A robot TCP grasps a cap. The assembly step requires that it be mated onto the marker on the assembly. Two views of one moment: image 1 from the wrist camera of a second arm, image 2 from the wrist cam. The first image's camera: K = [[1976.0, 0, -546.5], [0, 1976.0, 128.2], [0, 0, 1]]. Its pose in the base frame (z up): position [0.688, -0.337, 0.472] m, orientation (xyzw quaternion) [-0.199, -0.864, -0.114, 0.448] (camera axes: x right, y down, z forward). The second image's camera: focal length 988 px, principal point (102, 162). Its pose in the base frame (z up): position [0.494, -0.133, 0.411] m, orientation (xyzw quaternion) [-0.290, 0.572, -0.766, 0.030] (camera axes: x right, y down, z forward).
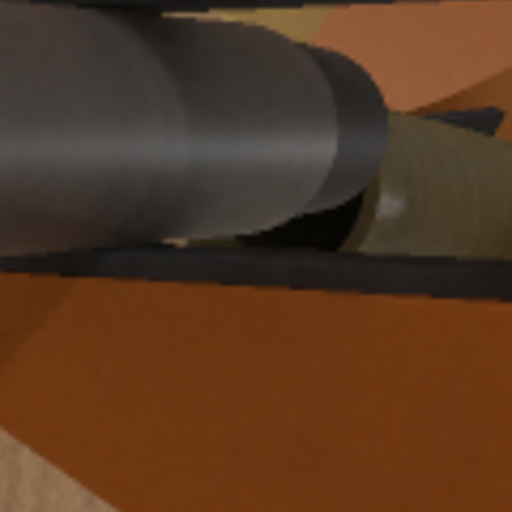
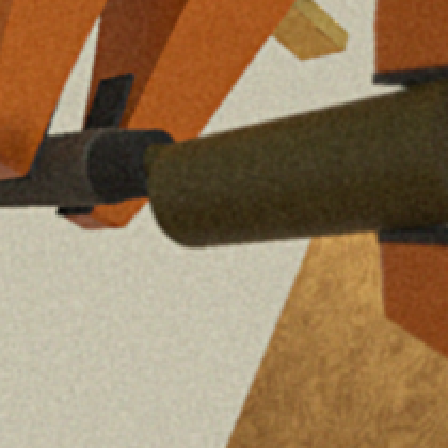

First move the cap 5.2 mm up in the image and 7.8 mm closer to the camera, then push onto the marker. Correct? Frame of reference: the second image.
Not yet. That move goes the wrong way. Swing the cap's tail end 4.7° down in the image and 4.2° farther from the camera, pivoting on its leading end. Shift the cap 5.2 mm up in the image and 7.8 mm farther from the camera. Then push it straight on.
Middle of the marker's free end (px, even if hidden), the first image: (344, 128)
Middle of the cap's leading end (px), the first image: (269, 186)
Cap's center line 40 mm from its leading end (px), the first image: (472, 224)
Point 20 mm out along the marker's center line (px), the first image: (446, 128)
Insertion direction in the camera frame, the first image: [-0.71, 0.00, -0.71]
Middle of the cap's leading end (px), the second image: (189, 194)
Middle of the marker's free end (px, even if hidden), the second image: (188, 160)
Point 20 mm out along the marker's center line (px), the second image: (289, 152)
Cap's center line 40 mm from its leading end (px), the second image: (418, 157)
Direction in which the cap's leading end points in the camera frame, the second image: [-0.57, 0.13, 0.81]
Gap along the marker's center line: 7.6 mm
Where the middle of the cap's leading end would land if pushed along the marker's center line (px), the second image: (154, 195)
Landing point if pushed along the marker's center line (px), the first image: (226, 188)
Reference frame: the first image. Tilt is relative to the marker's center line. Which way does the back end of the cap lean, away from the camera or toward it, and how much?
Toward the camera, 1.9 degrees.
